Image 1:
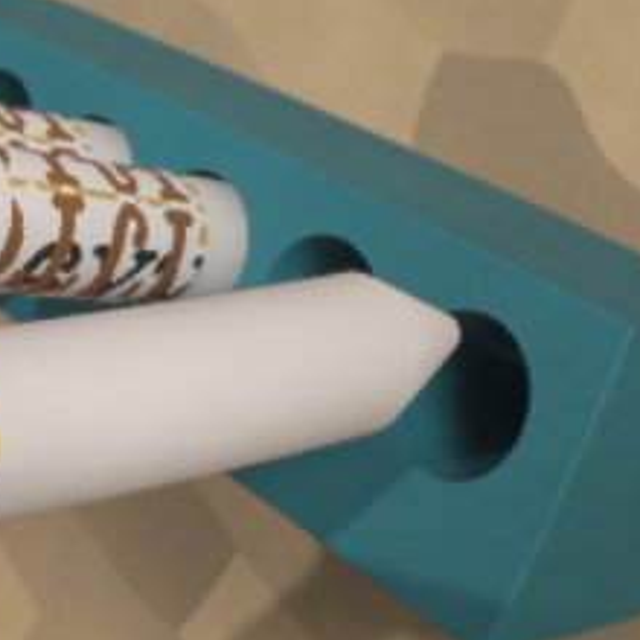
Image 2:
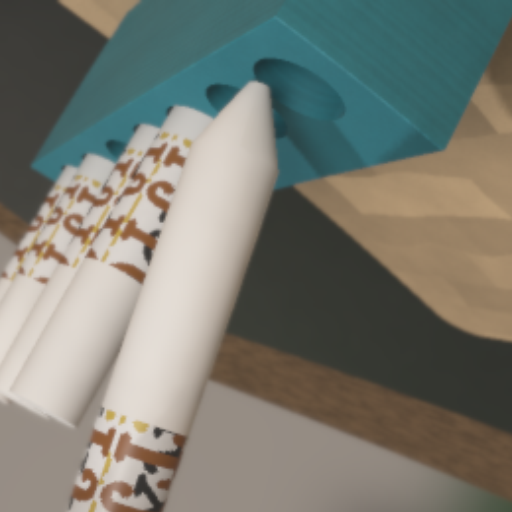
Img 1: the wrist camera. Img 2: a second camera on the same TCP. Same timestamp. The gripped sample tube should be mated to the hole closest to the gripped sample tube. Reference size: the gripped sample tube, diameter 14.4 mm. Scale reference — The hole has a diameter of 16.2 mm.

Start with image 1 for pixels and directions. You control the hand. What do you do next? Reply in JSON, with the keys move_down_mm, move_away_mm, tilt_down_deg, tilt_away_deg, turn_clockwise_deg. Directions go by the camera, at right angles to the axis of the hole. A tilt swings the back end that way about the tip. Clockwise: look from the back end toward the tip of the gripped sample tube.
{"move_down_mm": 5.8, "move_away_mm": -0.6, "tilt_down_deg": -10, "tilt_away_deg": -7, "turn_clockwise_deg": 0}
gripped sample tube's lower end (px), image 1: (444, 333)
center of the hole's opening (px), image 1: (458, 395)
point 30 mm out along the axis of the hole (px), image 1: (269, 394)
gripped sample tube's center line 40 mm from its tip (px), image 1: (122, 401)
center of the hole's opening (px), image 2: (298, 89)
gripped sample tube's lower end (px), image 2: (259, 86)
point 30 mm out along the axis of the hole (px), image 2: (210, 244)
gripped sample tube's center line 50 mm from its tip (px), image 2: (159, 380)
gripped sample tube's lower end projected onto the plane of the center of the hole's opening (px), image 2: (265, 75)
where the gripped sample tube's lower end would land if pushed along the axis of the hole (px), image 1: (457, 333)
